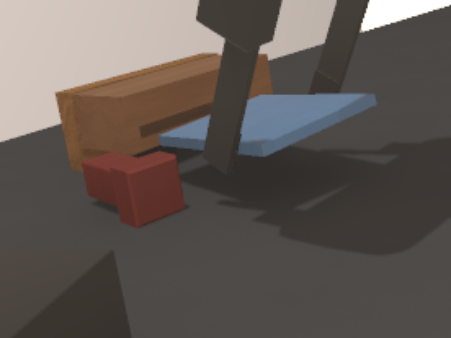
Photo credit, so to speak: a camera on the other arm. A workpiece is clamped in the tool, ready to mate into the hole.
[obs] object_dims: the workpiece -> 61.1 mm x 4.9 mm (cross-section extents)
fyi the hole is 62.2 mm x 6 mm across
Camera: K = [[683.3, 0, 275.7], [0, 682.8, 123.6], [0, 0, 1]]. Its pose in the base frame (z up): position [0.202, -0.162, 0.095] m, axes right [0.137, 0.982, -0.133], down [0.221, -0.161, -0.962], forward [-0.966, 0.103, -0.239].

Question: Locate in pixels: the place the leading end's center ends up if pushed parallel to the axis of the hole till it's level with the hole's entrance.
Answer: (186,117)

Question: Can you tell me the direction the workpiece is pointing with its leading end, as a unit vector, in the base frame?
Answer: [-0.86, -0.51, -0.09]

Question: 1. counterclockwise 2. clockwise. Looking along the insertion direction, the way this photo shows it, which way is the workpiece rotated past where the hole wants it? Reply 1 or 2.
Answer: 1

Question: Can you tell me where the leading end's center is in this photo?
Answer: (212,119)

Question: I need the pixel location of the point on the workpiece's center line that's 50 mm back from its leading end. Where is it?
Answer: (274,121)

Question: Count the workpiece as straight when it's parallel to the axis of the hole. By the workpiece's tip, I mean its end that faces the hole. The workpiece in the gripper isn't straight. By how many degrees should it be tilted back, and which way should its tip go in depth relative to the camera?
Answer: 12°, tip toward the camera

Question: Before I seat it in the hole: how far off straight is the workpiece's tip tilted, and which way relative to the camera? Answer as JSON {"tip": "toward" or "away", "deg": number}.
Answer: {"tip": "away", "deg": 12}

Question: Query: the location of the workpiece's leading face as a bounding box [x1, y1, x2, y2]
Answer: [157, 95, 262, 145]

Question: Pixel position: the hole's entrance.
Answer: (188,115)

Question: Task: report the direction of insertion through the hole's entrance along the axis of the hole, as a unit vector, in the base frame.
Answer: [-0.75, -0.67, 0.00]

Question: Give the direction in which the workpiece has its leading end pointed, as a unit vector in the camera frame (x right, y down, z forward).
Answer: [-0.60, -0.03, 0.80]

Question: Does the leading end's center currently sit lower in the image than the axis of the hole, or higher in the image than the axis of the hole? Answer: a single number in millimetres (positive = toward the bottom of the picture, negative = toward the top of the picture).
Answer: +0.7

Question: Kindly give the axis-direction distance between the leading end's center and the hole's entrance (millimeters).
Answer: 18.8 mm

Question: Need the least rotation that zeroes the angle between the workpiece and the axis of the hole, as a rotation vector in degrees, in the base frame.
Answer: [-3, 4, 11]

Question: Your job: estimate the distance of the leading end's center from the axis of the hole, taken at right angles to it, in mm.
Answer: 1.2 mm
